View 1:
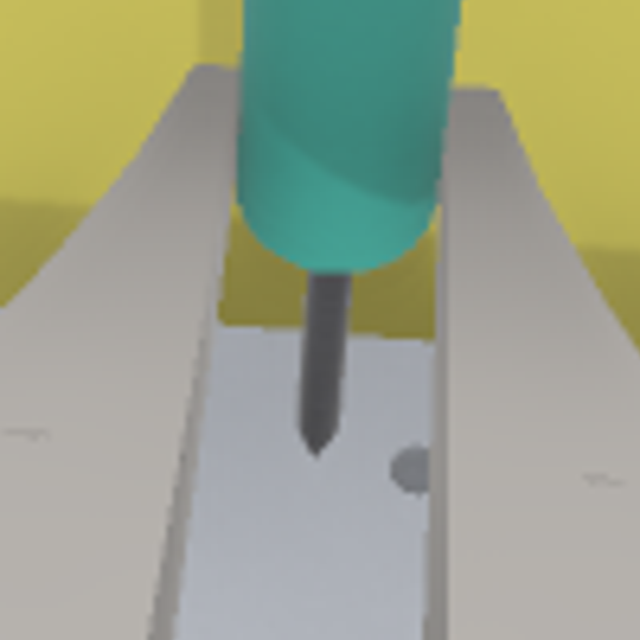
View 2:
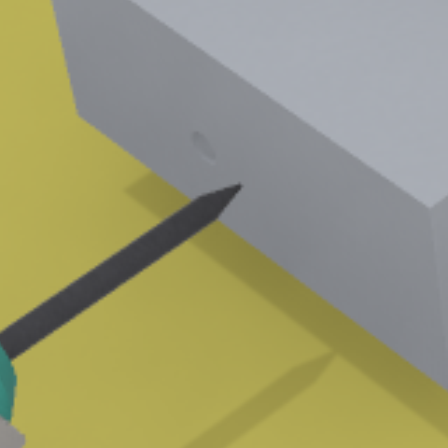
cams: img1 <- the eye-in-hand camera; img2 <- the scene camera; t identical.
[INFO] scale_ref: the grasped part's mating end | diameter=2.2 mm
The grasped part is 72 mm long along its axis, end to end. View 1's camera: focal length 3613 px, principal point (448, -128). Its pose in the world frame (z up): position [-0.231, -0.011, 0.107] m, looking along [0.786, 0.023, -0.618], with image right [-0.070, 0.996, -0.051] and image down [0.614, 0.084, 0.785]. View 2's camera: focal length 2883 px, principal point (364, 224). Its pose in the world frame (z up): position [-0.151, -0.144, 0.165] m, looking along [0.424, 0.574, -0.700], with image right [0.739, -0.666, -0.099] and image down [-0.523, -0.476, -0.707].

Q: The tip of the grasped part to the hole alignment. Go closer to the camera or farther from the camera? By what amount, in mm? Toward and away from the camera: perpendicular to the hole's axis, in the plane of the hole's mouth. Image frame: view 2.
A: Farther, 3.6 mm
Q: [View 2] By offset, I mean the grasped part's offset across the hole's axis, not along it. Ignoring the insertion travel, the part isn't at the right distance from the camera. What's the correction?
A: Move it farther from the camera.
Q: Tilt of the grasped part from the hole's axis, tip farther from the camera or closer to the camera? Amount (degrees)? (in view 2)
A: 0°
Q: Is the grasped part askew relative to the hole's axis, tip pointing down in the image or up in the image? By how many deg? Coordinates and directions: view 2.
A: 0°
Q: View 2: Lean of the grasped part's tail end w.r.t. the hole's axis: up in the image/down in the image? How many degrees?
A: 0°
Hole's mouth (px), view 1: (417, 469)
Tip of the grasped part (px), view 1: (315, 455)
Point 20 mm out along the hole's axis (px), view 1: (443, 268)
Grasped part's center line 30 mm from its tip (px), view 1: (341, 133)
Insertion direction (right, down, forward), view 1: [-0.07, 0.61, 0.79]
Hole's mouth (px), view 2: (203, 147)
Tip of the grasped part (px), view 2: (240, 185)
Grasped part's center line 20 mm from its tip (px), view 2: (32, 328)
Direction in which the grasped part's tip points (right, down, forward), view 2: [0.74, -0.52, 0.42]
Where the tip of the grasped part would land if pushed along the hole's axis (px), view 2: (248, 179)
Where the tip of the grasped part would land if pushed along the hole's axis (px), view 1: (314, 462)
